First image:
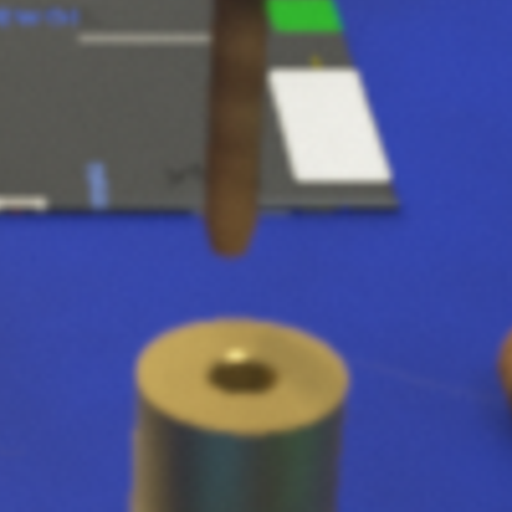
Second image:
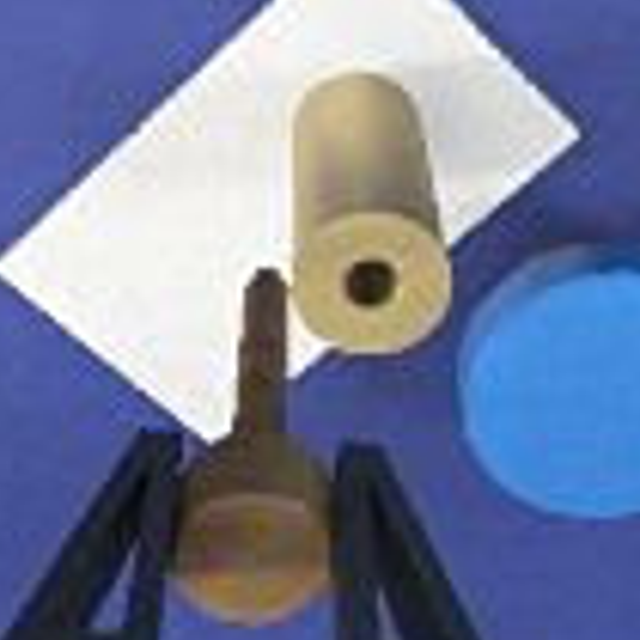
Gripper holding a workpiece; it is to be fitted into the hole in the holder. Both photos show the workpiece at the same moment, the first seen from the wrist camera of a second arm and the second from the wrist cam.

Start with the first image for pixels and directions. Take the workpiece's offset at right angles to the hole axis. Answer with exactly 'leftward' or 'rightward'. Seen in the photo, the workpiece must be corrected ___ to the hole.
rightward

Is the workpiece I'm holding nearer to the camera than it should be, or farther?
It's farther than it should be.

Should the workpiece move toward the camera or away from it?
toward

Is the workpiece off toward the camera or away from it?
away
